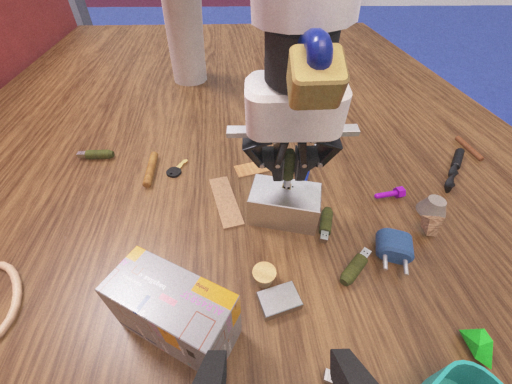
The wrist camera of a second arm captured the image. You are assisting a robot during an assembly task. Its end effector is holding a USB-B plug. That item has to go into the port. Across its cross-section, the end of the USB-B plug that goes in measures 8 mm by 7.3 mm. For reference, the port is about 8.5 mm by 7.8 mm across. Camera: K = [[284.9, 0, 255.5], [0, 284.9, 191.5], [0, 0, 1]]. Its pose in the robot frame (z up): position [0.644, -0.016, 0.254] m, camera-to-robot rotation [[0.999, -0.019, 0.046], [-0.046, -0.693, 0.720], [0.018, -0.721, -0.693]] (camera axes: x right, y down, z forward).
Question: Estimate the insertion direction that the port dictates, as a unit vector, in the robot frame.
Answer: [0.00, 0.00, -1.00]

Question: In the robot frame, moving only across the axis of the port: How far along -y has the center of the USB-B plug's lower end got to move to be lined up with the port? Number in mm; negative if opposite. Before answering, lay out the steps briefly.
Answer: Move right ≈ 0.2 mm, along [0.98, -0.21, 0.00]
Move farther from the camera ≈ 0.0 mm, along [0.21, 0.98, 0.00]
y: 0.2 × -0.21 + 0.0 × 0.98 = 0.0 mm
Final answer: 0.0

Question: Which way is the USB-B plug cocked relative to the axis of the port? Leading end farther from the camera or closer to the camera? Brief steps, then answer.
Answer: Leading end at (286, 184)
30 mm back along its center line: (288, 164)
If it were straight, that would be at (289, 163)
The difference has a component of 1.6 px closer to the camera
At about 0.6 px/mm, that's 1.6 / 0.6 = 2.7 mm
Its rear end leans asin(2.7 / 30) = 5° that way, so its leading end points farther from the camera
Final answer: farther
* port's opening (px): (286, 186)
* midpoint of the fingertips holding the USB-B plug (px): (288, 172)
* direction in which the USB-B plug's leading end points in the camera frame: [0.01, 0.66, 0.75]
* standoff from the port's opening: 2.2 mm
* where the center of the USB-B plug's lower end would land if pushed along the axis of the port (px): (286, 186)
